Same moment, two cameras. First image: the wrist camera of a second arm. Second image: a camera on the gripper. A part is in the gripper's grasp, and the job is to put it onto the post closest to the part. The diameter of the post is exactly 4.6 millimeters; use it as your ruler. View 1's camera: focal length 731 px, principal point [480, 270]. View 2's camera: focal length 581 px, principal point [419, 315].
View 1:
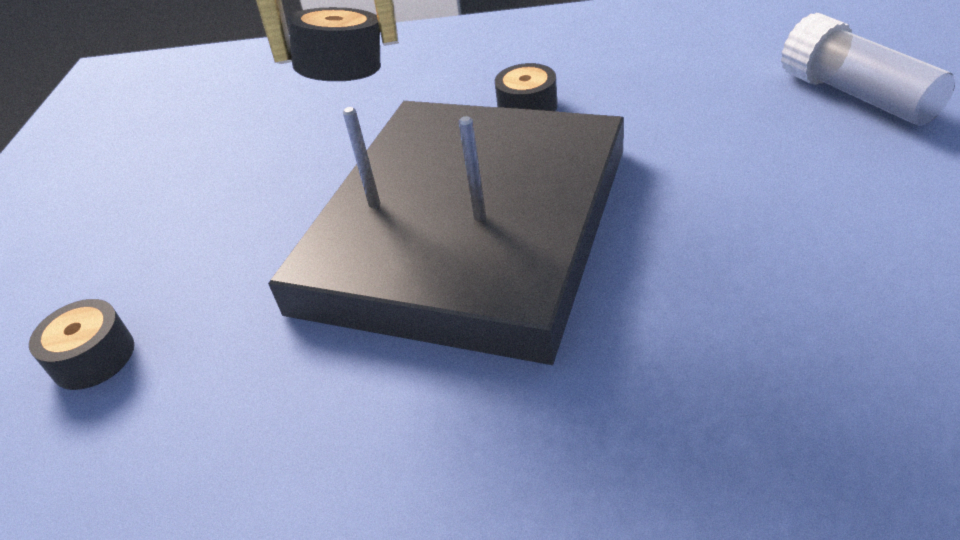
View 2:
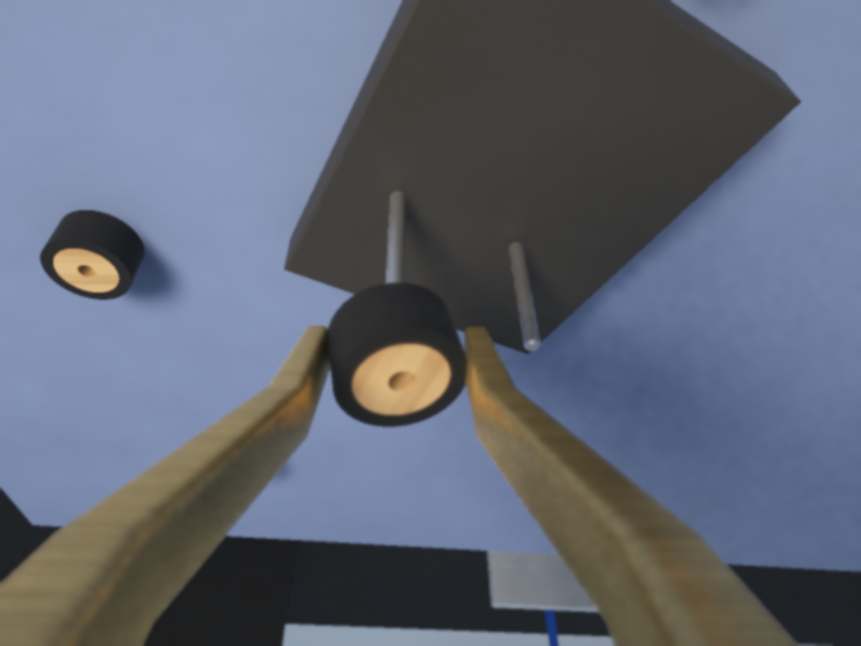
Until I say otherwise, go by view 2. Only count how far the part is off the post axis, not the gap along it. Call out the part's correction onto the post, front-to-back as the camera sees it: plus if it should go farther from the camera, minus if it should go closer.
+3.6 mm
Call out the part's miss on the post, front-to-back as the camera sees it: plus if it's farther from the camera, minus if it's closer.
-3.6 mm
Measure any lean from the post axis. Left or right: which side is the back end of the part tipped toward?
Right
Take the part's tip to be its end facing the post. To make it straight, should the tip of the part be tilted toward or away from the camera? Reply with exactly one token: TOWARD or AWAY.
TOWARD
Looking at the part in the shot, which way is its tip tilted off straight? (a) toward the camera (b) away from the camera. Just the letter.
b
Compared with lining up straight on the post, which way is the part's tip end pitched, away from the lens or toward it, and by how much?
Away from the lens, 9°
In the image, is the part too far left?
Yes
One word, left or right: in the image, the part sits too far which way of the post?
left
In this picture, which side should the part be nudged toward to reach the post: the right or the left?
It should be nudged toward the right.
